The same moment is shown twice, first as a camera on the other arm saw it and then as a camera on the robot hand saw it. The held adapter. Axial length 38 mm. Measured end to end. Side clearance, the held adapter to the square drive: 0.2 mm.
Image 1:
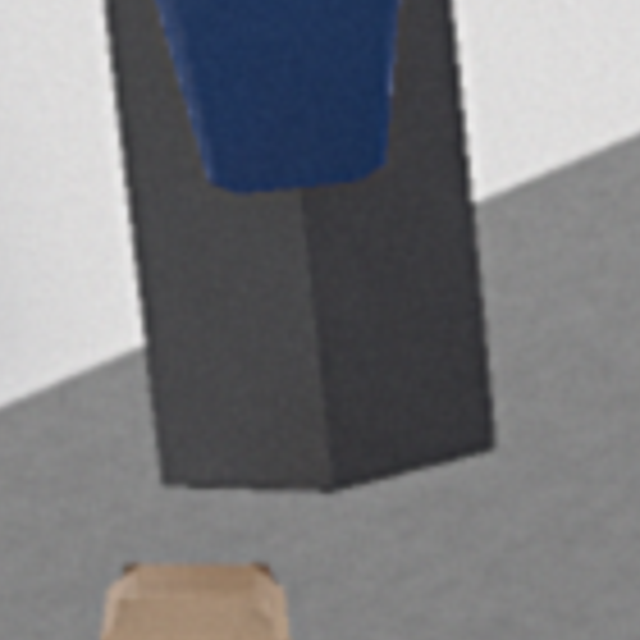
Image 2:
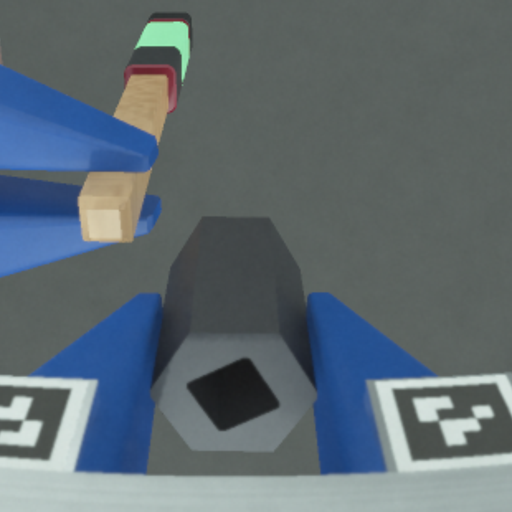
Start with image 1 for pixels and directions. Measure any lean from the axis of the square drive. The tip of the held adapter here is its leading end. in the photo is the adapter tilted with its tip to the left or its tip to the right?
right
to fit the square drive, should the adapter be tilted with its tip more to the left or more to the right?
left
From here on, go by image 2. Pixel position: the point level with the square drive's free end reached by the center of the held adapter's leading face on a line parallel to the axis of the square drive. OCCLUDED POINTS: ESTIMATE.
[235, 263]
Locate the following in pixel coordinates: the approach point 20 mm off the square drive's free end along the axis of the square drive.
[82, 288]
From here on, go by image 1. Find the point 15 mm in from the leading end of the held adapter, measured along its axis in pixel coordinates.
[300, 210]
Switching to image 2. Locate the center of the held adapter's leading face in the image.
[235, 267]
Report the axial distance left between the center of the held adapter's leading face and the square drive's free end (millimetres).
1.3 mm
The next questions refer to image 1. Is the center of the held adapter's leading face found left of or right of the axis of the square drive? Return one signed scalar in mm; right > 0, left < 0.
+7.4
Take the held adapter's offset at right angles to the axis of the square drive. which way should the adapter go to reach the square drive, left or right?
left
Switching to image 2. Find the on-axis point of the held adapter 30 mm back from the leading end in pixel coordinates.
[234, 361]
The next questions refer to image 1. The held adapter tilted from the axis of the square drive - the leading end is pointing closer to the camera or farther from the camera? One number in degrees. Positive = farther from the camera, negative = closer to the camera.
-1
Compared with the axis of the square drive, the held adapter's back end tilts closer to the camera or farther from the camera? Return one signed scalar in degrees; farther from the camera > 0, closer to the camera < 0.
+1
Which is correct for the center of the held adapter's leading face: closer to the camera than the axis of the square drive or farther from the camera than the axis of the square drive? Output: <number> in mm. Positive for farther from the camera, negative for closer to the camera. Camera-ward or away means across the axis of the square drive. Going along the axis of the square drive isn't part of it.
+23.6
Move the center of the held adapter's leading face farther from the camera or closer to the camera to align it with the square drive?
Closer
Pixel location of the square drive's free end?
[195, 582]
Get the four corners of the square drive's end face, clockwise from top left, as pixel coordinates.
[123, 560], [268, 559], [272, 605], [117, 605]
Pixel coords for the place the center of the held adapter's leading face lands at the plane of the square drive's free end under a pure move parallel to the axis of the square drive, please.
[326, 468]
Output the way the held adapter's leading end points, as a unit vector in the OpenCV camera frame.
[0.11, 0.98, 0.19]
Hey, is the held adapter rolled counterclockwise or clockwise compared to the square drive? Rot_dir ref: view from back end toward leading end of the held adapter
Counterclockwise
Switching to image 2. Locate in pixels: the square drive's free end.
[104, 224]
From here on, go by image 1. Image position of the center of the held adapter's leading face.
[326, 448]
